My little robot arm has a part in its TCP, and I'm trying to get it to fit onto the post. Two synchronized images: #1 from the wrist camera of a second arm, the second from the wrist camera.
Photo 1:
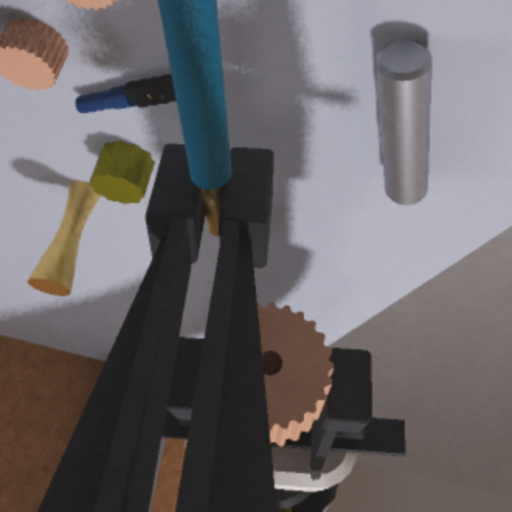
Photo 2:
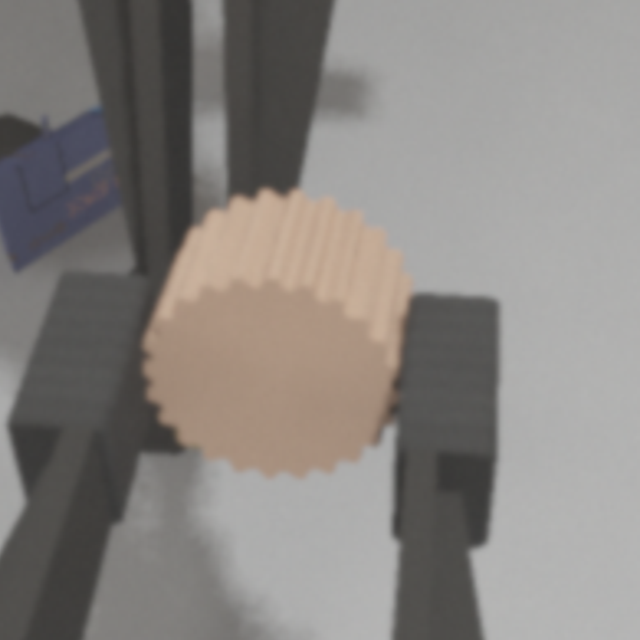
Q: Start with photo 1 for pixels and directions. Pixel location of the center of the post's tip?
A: (218, 227)
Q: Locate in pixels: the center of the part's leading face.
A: (270, 362)
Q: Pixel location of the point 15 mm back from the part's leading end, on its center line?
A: (268, 382)
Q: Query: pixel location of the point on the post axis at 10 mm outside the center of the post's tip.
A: (221, 245)
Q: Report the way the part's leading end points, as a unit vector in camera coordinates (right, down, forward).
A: [0.03, -0.59, -0.81]
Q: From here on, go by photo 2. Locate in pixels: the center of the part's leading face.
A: (295, 291)
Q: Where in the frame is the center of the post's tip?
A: (195, 434)
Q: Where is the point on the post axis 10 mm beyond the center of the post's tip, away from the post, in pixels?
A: (180, 489)
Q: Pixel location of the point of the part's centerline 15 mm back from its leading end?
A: (273, 373)
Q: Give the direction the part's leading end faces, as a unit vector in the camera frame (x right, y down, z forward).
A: [0.09, -0.57, 0.82]
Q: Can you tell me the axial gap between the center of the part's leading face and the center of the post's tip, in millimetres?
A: 5.9 mm
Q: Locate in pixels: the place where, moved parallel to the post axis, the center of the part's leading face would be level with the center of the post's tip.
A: (301, 261)
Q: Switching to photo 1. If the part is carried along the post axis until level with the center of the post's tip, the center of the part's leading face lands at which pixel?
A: (270, 354)
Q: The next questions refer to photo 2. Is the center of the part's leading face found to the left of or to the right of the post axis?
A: right
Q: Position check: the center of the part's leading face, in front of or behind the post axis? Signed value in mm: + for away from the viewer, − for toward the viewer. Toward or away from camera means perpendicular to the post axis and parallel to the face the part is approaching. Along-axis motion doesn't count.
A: -31.9
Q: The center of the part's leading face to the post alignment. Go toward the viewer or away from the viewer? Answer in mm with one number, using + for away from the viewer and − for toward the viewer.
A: +31.9
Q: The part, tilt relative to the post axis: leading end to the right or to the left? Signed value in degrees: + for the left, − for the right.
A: -2
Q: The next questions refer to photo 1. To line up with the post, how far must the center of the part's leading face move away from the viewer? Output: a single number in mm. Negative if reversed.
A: +31.6
